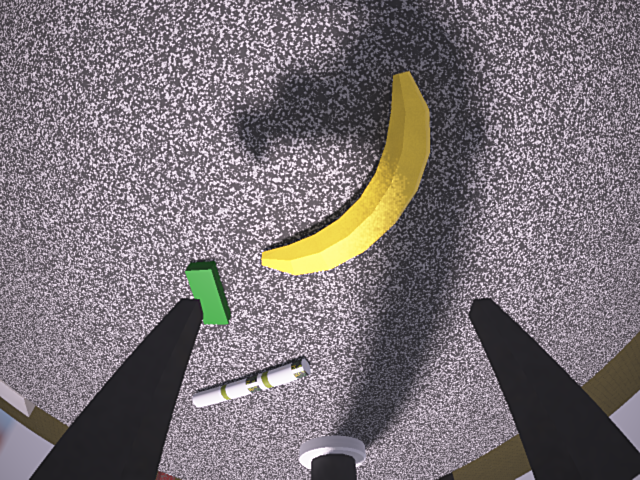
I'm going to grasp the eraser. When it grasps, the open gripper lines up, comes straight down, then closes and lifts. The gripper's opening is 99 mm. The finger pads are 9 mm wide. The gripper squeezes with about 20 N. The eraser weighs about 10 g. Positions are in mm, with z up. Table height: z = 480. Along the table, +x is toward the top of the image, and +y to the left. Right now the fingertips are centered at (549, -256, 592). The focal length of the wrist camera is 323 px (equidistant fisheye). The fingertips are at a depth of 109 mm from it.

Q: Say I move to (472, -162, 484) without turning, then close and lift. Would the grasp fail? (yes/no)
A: no

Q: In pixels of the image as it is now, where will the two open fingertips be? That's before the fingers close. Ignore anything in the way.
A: (152, 290) and (269, 295)

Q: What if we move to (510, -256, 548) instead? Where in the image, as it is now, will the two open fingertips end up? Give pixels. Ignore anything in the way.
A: (240, 310) and (423, 310)

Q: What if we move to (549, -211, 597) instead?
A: (96, 309) and (355, 323)

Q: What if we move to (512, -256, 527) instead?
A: (245, 283) and (413, 284)

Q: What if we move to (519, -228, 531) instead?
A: (196, 277) and (370, 280)

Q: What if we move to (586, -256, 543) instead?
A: (221, 165) and (444, 170)

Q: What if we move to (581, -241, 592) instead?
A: (144, 227) and (455, 230)

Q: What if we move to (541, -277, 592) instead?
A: (261, 325) and (509, 317)
